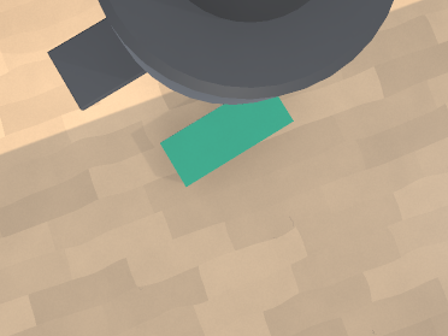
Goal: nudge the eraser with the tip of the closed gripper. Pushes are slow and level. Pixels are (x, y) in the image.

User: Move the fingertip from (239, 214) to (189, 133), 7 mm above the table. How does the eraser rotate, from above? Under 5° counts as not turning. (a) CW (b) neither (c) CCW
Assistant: a

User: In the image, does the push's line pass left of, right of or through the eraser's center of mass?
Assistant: Left of it

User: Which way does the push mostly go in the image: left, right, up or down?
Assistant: up
